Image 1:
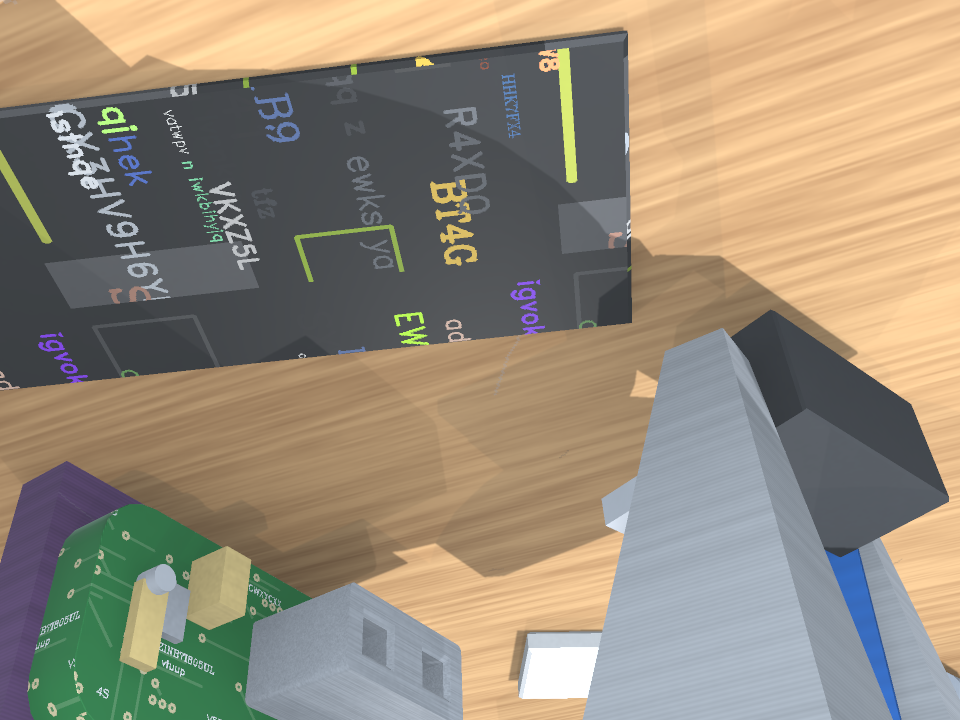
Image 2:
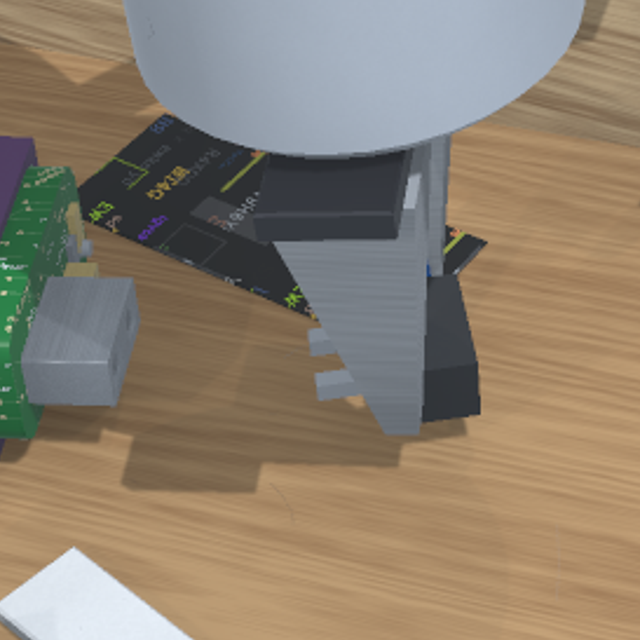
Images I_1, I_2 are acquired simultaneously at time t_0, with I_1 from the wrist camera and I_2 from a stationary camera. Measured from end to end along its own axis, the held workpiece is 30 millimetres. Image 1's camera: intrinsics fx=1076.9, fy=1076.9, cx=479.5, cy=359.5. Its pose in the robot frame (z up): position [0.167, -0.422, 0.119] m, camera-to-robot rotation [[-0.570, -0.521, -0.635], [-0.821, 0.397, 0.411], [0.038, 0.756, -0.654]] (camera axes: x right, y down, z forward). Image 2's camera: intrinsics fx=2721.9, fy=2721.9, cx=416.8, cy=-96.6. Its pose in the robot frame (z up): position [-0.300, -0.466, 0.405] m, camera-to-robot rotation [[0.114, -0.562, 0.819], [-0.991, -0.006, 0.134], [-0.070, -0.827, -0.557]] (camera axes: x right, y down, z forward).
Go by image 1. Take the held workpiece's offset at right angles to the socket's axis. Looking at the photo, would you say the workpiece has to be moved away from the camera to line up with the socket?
No
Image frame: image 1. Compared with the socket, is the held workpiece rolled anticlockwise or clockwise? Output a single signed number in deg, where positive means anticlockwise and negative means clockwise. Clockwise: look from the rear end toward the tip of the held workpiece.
0
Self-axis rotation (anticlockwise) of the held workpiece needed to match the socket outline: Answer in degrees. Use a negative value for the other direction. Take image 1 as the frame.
0
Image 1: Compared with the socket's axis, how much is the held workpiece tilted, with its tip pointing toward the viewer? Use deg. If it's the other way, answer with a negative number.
-12
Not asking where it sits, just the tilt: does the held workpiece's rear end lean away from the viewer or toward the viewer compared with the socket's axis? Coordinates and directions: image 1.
toward
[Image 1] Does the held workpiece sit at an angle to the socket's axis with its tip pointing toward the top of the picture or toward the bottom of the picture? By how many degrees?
down, 9 deg
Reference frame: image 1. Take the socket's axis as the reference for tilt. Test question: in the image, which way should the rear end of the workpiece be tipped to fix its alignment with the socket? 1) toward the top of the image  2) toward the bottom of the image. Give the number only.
2
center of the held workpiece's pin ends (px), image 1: [650, 533]
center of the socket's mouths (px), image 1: [408, 656]
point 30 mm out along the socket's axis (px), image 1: [614, 582]
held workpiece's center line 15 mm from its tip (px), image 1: [751, 473]
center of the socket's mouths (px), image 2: [124, 341]
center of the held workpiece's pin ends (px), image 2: [312, 364]
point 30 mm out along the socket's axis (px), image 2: [281, 345]
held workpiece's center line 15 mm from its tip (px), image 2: [392, 353]
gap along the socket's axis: 35 mm
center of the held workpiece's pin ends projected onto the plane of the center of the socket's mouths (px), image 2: [127, 359]
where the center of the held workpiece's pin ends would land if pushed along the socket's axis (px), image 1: [409, 624]
